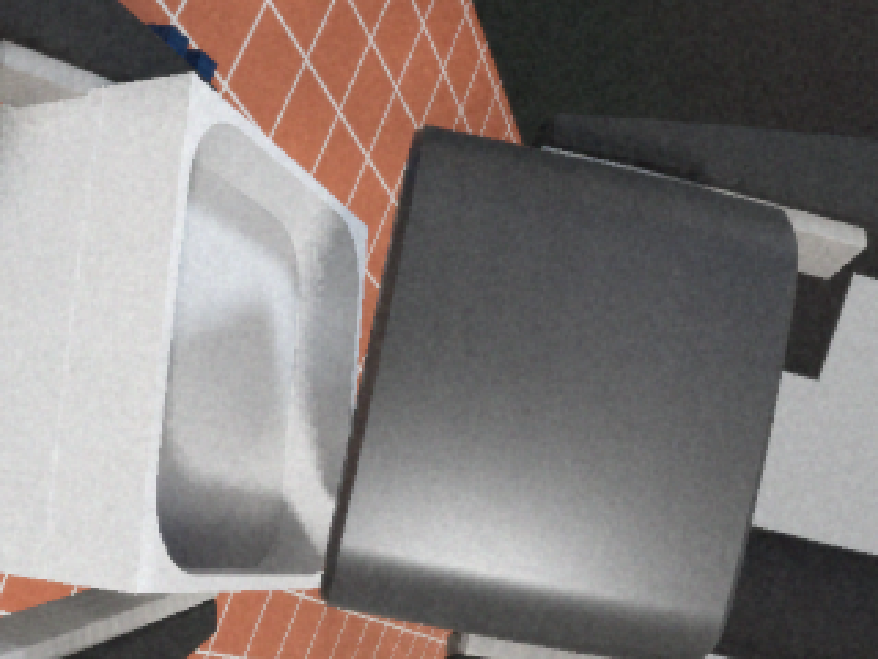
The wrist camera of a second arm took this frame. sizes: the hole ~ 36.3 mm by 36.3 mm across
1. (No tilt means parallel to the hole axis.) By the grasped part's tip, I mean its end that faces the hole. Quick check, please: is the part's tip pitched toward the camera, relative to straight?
Yes
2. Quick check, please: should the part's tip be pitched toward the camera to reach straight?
No
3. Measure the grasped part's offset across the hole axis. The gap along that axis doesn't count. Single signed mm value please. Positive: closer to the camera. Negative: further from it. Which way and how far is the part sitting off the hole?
2.9
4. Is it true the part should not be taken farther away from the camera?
No
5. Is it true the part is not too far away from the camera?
Yes
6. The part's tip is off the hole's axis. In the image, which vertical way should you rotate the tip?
Down
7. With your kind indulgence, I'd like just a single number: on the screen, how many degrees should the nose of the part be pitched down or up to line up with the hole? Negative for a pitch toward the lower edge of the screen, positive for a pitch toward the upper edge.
-11°
